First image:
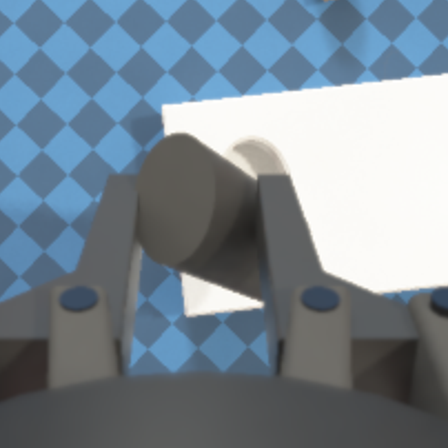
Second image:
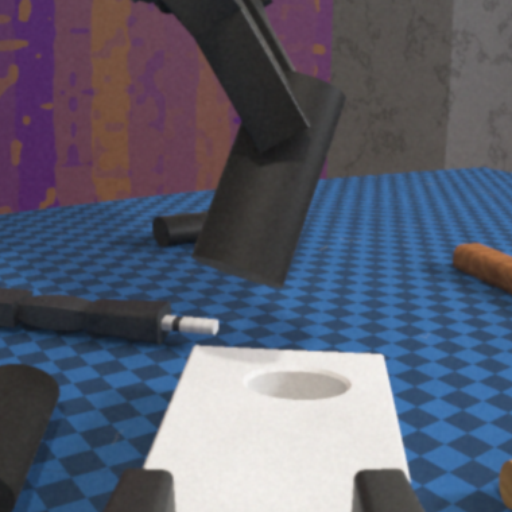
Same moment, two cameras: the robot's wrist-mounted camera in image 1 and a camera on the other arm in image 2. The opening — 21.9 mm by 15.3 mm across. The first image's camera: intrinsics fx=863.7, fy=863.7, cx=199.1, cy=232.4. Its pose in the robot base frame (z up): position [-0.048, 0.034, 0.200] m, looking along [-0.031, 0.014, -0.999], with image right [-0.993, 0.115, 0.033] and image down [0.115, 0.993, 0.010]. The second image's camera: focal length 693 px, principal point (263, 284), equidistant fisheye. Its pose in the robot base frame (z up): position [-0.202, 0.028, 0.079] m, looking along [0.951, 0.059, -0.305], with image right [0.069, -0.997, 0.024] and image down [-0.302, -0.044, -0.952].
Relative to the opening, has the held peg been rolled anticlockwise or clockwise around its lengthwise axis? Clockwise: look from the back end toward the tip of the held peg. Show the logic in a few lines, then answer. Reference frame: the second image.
Across its tip, its midline runs from (192, 258) to (282, 286)
Matched to the opening, that would run from (191, 256) to (282, 287)
So it's rolled about 8° clockwise
=> Clockwise
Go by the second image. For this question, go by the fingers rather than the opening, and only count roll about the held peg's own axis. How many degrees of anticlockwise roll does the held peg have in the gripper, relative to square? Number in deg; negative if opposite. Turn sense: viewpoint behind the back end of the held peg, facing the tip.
-4
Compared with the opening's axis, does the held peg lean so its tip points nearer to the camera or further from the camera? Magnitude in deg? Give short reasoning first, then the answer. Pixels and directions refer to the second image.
If it were straight, the held peg would be seen about 73° from end-on
It's seen about 98° from end-on
Its back end leans 98 - 73 = 25° further from the camera, so its tip points nearer to the camera
=> 25 deg nearer
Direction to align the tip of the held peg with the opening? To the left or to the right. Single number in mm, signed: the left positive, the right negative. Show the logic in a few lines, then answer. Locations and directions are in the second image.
Tip at (236, 272), opening at (297, 382)
Gap along the axis ≈ 24.6 mm
Pushed straight in, it lands at (235, 380)
Its miss has a component of 62.0 px to the left
Scale that way ≈ 4.61 px/mm
Offset = 62.0 / 4.61 = 13.4 mm
=> -13.4
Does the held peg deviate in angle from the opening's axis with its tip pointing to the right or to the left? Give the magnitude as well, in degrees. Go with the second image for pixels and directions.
17 deg left
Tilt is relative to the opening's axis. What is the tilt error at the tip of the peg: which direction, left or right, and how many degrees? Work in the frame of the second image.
Left, 17°
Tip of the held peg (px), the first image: (279, 254)
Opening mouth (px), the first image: (254, 189)
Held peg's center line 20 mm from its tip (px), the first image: (237, 232)
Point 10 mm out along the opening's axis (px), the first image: (259, 187)
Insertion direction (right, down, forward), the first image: [-0.03, -0.01, 1.00]
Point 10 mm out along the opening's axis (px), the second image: (299, 339)
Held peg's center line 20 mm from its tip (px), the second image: (268, 183)
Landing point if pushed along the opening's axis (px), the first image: (265, 250)
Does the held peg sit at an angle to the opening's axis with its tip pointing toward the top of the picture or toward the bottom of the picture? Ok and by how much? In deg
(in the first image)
13 deg down
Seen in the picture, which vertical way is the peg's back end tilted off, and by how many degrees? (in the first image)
Up, 13°
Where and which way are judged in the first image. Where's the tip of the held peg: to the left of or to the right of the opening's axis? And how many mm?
2.4 mm right
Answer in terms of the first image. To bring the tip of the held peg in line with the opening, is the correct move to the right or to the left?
Left
